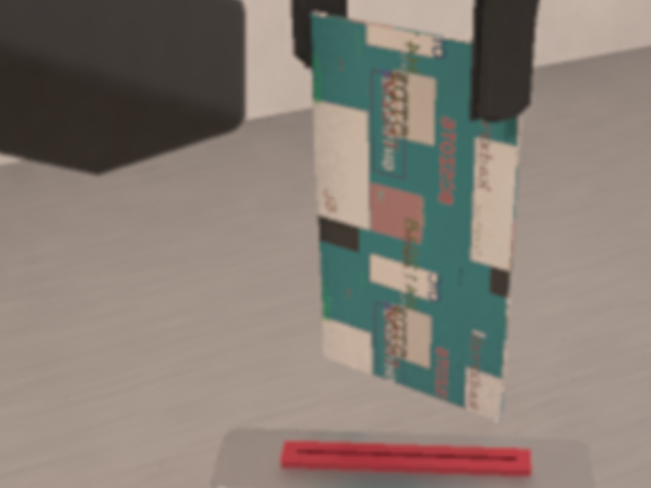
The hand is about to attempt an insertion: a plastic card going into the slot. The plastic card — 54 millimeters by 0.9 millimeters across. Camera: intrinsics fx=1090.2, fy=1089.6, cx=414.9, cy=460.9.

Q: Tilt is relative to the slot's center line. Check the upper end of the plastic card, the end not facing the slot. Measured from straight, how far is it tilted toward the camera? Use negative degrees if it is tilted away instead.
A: -3°
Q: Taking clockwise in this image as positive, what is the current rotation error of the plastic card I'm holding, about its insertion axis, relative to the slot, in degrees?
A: +33°
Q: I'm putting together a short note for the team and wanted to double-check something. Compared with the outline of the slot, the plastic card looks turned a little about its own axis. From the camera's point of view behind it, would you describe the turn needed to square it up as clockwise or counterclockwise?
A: Counterclockwise
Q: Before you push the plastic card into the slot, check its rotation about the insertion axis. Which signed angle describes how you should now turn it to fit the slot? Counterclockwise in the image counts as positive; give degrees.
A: +33°
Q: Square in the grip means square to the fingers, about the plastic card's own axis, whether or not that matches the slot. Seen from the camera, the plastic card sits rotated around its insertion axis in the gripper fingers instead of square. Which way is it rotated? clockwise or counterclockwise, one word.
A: counterclockwise
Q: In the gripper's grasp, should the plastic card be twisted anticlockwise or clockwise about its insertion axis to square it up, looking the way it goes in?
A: Clockwise
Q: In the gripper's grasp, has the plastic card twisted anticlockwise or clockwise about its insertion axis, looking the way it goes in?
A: Anticlockwise
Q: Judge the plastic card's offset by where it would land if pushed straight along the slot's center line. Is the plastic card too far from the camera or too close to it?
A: Too far from the camera, by 13.1 mm.
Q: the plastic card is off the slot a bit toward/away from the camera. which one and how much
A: away, 13.1 mm
